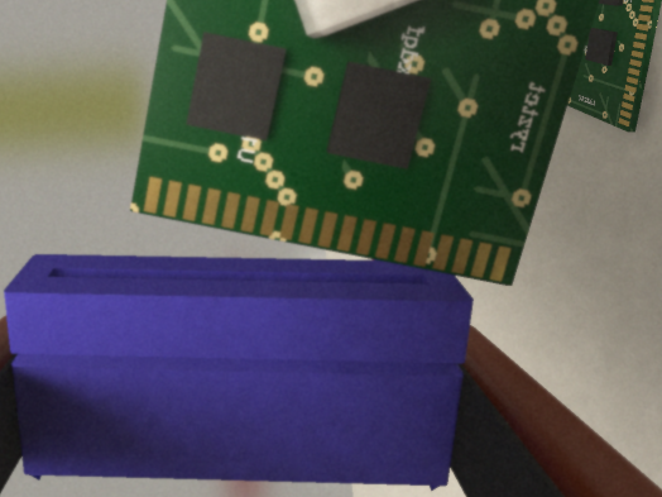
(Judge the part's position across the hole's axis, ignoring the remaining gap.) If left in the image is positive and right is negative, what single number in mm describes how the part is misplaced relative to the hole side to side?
-8.7 mm
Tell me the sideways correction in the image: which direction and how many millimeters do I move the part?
Left, 8.7 mm
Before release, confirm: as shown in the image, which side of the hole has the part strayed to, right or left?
Right
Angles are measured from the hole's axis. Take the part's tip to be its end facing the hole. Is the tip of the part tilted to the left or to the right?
The tip is tilted to the left.
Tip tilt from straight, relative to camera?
6° toward the camera.
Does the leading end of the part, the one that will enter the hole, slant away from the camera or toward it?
toward
